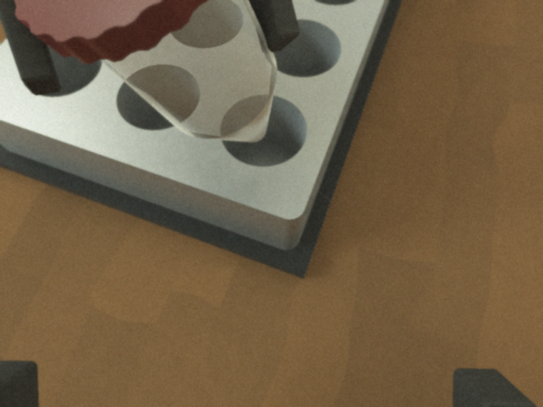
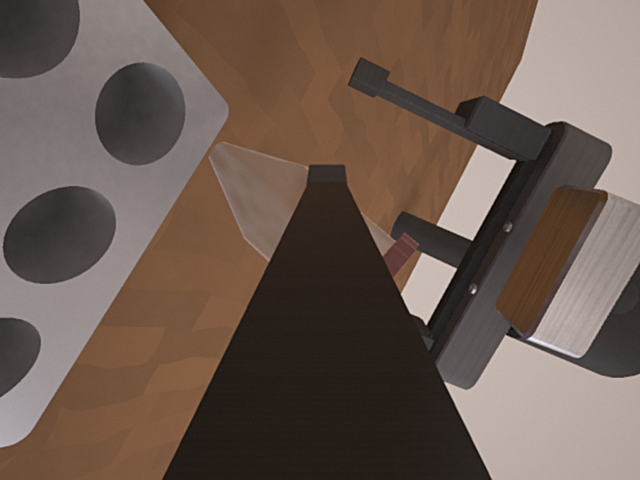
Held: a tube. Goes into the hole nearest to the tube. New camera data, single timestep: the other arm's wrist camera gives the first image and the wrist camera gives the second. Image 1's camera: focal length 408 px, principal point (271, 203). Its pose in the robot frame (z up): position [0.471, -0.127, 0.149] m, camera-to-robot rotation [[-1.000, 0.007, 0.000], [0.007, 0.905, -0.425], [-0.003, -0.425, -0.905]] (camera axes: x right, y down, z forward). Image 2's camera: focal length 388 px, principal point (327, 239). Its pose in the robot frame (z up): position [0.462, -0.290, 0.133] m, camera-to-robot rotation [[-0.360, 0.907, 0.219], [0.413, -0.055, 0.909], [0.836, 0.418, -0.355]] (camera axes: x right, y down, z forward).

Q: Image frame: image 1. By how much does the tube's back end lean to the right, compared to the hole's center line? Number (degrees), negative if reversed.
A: -17

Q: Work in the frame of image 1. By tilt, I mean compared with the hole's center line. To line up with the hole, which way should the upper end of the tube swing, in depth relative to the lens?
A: Away from the lens

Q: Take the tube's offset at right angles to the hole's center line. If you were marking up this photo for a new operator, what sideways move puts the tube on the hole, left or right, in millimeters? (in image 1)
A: Right, 3 mm

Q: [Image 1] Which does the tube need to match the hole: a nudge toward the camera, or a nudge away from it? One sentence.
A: It needs a nudge away from the camera.

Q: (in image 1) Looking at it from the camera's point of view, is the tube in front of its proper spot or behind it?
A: front
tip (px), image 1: (254, 130)
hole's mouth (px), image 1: (263, 129)
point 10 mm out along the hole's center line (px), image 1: (263, 110)
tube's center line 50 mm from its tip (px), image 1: (158, 3)
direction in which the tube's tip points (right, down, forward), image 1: [0.29, 0.28, 0.91]
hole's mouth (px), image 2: (144, 116)
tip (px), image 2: (218, 151)
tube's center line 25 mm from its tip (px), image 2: (277, 203)
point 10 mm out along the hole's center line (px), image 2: (168, 127)
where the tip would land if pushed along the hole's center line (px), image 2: (177, 132)
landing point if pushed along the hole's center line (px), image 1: (256, 162)
